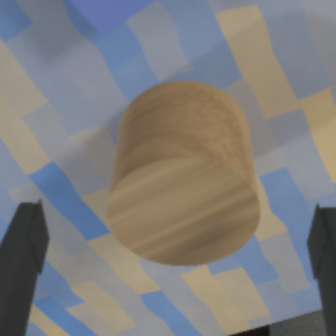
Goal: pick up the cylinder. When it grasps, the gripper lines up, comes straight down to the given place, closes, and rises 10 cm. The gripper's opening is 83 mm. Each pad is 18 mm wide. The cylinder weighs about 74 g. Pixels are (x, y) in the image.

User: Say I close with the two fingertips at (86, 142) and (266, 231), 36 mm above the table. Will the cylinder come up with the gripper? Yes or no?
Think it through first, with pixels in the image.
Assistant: Way in: clear.
The fingers overlap it by 13 mm from their tips.
Width at the pads: 55 mm
Once gripped, the pads press on it head-on.
Weight: about 74 g
Center of mass: (183, 173), 1 mm horizontally from the middle of where it's gripped
The pads can hold that.
Answer: Yes
